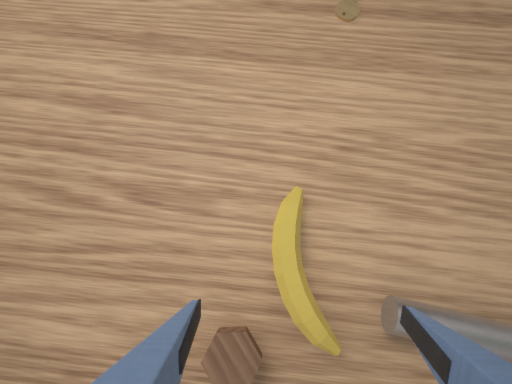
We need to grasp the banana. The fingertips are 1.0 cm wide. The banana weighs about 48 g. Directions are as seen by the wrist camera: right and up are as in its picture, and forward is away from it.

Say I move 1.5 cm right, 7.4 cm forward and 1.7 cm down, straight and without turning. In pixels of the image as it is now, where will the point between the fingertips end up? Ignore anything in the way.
[305, 291]

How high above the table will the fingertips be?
4.7 cm

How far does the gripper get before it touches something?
All the way
